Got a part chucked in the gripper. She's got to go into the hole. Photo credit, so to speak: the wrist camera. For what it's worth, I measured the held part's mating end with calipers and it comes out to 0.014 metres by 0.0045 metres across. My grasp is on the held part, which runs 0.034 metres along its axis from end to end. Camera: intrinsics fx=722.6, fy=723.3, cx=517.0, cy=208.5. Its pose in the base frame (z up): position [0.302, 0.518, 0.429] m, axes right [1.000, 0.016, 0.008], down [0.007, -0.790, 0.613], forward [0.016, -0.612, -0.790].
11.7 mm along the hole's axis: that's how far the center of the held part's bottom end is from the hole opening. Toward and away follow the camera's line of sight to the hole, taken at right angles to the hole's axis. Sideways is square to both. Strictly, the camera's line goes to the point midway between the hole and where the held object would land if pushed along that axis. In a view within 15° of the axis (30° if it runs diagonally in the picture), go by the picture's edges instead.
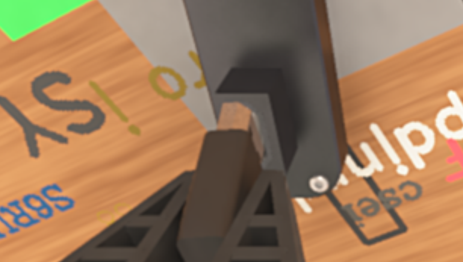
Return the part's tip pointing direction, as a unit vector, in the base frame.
[-0.10, 0.16, -0.98]
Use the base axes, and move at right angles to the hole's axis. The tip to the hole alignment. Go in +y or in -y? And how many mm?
-y, 8.8 mm
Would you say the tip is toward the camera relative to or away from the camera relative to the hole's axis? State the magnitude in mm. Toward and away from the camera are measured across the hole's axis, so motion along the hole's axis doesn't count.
Toward, 9.5 mm
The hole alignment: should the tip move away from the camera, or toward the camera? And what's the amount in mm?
Away, 9.5 mm
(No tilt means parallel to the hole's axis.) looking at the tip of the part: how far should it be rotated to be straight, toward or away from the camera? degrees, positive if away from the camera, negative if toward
+4.6°
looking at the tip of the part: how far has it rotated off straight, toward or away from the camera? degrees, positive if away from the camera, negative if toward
-4.6°
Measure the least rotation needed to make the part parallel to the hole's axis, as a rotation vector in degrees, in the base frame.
[-9, -6, 0]
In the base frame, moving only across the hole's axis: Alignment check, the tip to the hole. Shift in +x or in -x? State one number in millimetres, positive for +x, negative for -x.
-4.0
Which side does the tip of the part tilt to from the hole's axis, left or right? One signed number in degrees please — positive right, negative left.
-10.3
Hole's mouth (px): (251, 136)
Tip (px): (245, 130)
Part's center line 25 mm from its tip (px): (224, 228)
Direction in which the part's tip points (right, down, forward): [-0.11, -0.73, 0.67]
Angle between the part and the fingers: 6.8 degrees
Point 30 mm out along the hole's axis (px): (204, 226)
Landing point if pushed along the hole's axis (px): (262, 100)
